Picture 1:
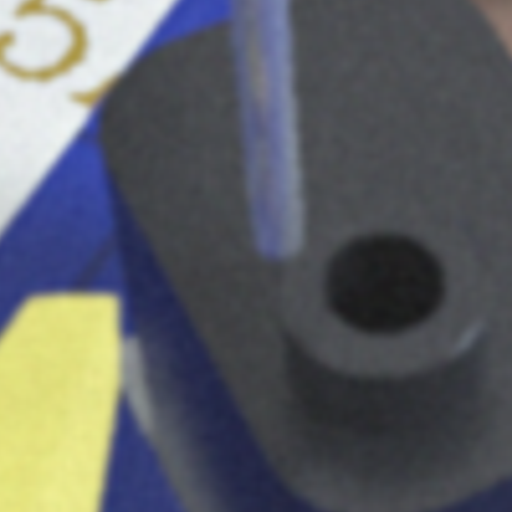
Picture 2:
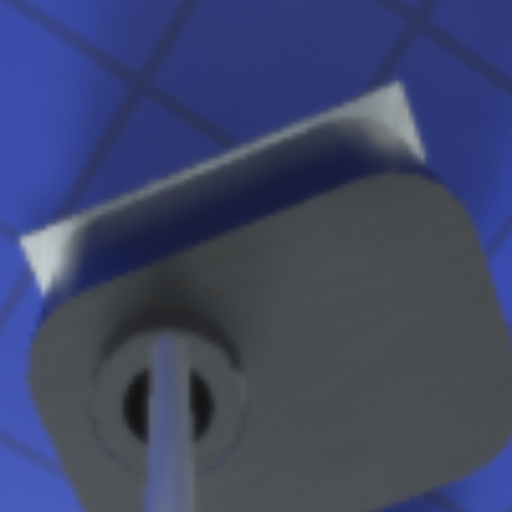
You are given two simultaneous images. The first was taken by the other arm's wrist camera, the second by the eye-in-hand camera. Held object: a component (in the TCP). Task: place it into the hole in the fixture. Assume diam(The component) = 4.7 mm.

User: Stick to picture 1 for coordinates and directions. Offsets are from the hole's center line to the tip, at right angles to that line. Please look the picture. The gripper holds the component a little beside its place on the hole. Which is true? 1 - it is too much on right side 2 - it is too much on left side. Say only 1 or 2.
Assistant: 2
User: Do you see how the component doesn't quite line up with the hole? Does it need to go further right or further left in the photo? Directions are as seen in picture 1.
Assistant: It needs to go further right.
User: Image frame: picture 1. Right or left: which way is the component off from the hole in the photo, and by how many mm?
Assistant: Left, 10.0 mm
